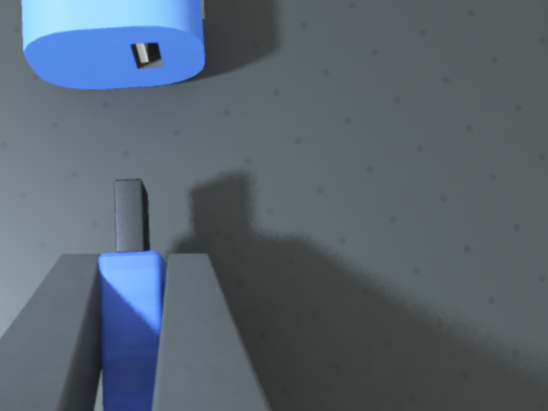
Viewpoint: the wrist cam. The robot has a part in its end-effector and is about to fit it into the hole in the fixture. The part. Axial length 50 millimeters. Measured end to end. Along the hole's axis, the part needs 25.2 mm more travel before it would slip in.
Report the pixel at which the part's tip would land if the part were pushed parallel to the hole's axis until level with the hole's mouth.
(124, 45)
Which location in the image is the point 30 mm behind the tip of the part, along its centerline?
(137, 367)
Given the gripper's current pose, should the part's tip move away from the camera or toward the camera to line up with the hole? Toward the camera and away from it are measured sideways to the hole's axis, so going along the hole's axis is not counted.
away
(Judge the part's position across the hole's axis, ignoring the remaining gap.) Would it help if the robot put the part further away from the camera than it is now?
Yes
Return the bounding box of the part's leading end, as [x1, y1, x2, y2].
[113, 178, 148, 194]
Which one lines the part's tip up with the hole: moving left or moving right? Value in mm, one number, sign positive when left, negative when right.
-4.0
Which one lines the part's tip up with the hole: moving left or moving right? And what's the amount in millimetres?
right, 4.0 mm
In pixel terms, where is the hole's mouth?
(147, 56)
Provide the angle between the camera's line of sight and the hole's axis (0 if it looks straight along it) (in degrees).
68°
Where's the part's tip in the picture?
(131, 186)
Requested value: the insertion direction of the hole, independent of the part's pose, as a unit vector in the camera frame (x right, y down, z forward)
[-0.07, -0.99, 0.14]
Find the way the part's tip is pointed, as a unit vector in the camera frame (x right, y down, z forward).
[-0.05, -0.99, 0.16]
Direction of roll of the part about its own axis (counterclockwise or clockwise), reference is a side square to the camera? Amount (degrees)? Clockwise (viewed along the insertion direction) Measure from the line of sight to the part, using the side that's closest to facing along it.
counterclockwise, 6°
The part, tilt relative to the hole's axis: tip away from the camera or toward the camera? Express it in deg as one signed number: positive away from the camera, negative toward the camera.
1
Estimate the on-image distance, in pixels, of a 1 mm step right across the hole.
5.5
